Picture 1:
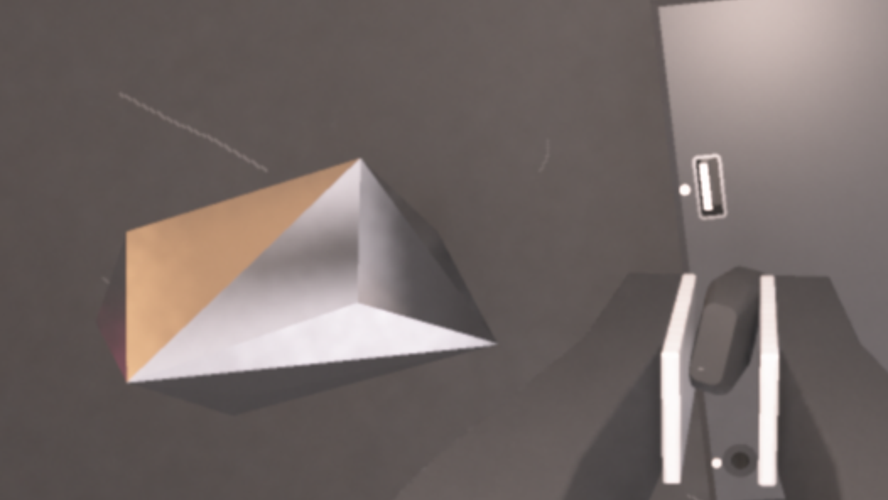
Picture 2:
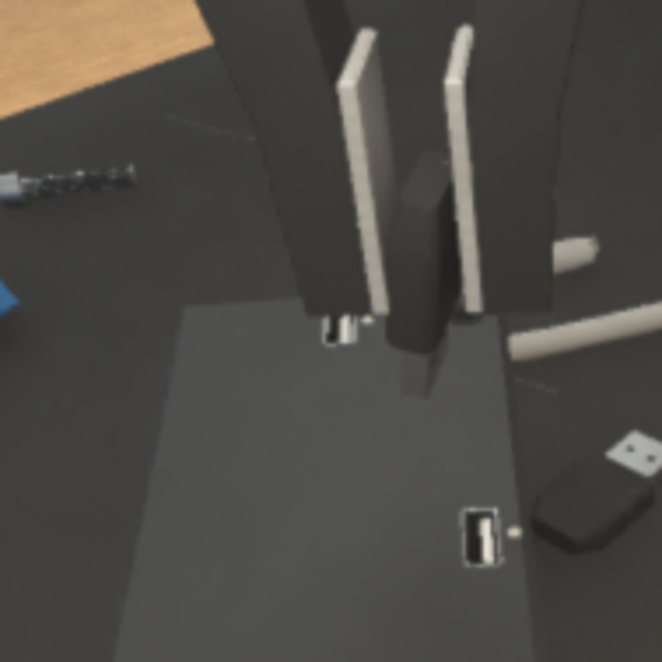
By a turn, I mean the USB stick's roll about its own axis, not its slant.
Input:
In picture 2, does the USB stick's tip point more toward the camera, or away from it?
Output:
away
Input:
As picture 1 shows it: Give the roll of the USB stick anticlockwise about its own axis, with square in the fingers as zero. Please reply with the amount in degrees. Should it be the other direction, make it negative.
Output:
-13.1
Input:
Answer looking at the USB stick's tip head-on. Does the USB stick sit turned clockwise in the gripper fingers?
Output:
no
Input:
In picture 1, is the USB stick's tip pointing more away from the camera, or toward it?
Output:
away
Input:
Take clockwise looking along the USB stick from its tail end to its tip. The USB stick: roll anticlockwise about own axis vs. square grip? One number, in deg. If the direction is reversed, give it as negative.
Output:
-13.1
